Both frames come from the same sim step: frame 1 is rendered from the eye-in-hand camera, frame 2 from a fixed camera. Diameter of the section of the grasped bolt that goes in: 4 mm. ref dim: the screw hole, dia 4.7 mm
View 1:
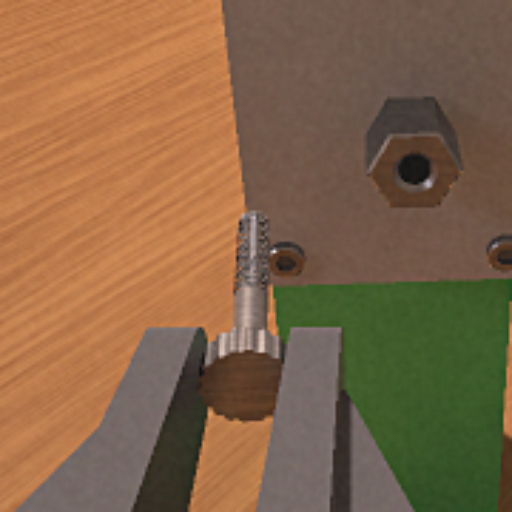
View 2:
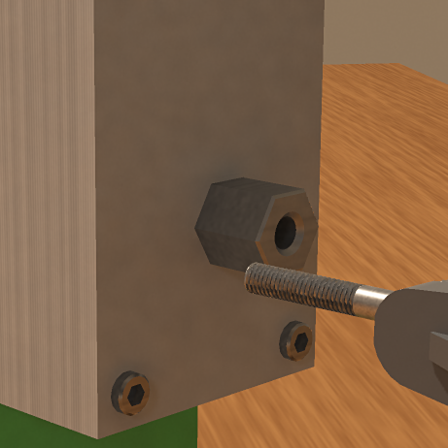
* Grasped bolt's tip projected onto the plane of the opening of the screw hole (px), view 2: (183, 260)
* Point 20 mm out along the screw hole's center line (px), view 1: (423, 253)
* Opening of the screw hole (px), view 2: (289, 233)
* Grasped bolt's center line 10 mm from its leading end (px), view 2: (319, 291)
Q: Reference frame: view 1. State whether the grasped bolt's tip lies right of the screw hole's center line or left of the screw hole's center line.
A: Left
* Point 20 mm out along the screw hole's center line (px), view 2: (407, 259)
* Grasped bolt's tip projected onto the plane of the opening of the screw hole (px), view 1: (261, 177)
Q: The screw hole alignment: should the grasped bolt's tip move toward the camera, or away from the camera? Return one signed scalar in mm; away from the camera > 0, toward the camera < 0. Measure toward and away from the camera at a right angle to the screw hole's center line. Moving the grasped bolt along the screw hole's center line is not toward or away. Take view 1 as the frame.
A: -1.6
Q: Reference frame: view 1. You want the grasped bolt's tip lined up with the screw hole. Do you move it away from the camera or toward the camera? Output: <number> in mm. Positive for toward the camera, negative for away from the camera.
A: 1.6
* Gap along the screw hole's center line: 12.0 mm
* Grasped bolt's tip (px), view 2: (253, 277)
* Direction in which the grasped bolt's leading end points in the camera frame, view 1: [-0.10, -0.55, 0.83]
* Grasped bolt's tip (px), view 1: (254, 223)
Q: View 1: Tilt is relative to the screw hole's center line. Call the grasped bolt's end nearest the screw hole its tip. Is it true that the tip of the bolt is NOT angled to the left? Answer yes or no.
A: no
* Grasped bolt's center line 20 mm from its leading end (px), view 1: (249, 320)
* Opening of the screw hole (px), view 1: (415, 172)
